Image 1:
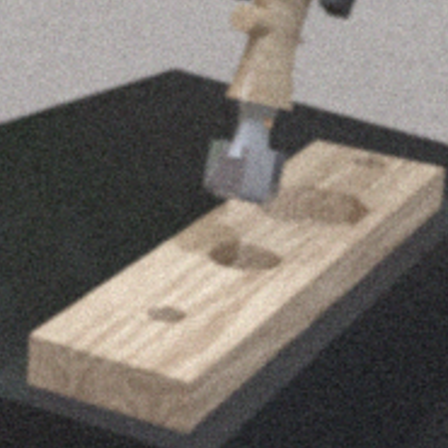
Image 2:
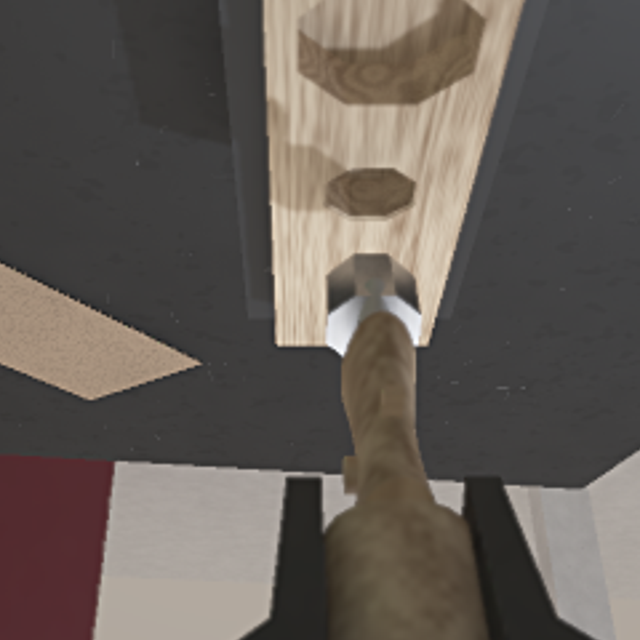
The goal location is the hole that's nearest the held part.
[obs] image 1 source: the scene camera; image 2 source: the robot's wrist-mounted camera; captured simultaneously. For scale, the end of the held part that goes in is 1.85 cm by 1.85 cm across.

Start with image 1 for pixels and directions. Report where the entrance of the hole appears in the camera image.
x=245, y=255
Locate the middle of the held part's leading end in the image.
x=238, y=198
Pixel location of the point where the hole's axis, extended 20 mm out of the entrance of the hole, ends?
x=250, y=187
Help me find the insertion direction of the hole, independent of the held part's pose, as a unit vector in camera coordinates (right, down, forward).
[-0.05, 0.95, 0.31]
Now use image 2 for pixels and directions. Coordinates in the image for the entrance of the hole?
x=370, y=195
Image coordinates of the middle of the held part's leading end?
x=368, y=282
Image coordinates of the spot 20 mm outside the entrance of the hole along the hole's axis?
x=374, y=275
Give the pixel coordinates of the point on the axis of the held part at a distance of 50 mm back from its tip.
x=389, y=485
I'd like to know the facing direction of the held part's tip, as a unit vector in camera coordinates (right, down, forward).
[0.00, -0.57, 0.82]
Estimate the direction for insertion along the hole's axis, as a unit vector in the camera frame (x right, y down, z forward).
[0.00, -0.81, 0.59]
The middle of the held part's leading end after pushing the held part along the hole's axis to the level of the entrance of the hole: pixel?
x=365, y=210
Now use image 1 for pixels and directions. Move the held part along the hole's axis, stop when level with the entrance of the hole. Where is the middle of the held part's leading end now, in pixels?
x=233, y=261
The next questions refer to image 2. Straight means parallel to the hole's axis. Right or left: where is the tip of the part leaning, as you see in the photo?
left
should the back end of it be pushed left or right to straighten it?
left
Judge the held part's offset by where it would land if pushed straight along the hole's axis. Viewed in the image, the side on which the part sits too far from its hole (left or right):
Left
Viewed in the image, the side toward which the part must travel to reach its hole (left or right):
Right
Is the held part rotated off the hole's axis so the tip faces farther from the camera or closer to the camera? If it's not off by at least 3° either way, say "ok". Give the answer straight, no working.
Farther
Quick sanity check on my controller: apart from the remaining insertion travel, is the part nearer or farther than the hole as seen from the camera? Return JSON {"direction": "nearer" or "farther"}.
{"direction": "farther"}
